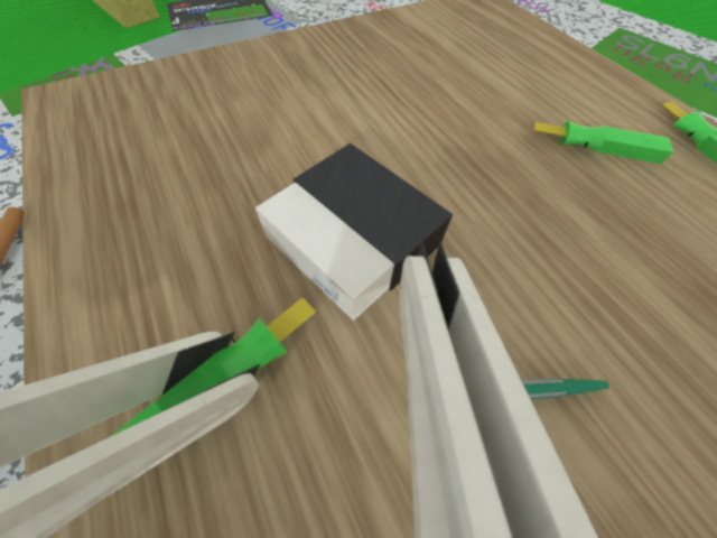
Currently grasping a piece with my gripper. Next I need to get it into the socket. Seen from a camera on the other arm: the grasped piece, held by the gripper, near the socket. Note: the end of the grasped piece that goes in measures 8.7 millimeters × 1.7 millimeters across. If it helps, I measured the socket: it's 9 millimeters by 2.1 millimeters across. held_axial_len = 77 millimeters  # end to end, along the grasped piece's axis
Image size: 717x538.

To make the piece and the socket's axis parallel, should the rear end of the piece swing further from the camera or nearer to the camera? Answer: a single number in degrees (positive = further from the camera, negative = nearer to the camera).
-1.2

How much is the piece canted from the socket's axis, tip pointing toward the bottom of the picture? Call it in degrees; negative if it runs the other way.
0.6

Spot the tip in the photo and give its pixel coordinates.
x=309, y=305

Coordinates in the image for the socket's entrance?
x=323, y=288

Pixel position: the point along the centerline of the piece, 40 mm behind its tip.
x=224, y=374

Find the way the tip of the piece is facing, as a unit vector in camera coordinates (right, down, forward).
[0.72, -0.59, 0.35]

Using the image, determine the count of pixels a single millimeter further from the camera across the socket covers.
0.6

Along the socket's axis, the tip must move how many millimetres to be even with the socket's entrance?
9 mm

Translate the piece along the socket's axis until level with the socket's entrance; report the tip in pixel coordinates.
x=326, y=290

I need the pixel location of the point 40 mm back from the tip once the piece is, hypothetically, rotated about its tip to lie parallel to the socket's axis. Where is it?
x=225, y=375

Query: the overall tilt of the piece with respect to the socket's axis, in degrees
1.3°
